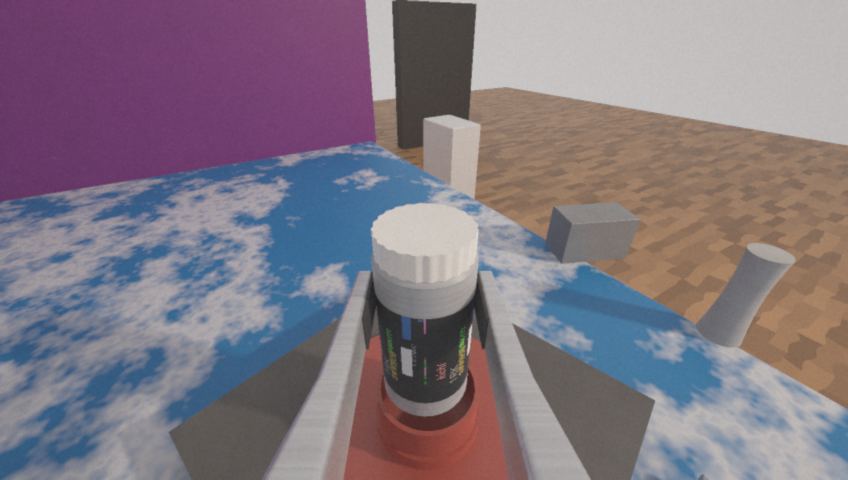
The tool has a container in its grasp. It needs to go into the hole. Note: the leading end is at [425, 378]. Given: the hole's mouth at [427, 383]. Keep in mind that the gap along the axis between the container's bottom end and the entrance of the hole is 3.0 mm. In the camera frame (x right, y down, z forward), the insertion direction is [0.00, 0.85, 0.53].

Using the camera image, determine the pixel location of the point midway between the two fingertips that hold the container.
[425, 283]
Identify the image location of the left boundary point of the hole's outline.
[381, 383]
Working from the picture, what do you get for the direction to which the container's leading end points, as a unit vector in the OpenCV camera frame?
[0.01, 0.85, 0.53]
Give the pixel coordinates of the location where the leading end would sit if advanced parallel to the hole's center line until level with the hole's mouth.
[425, 382]
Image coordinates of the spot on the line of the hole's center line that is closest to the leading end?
[427, 380]
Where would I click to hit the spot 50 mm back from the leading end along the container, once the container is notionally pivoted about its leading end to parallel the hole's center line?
[425, 313]
